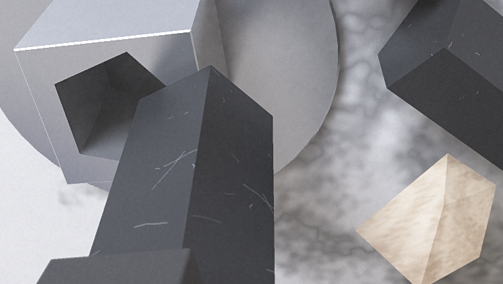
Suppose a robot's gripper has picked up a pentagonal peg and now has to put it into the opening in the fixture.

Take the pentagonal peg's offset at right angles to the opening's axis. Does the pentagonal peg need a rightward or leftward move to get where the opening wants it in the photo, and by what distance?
Leftward, 22 mm

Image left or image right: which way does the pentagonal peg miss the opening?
Image right

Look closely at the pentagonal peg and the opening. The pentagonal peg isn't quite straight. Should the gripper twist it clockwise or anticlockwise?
clockwise

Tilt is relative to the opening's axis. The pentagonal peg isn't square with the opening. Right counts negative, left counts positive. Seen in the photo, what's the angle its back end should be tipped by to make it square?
2°

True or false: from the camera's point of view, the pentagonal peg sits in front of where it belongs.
True
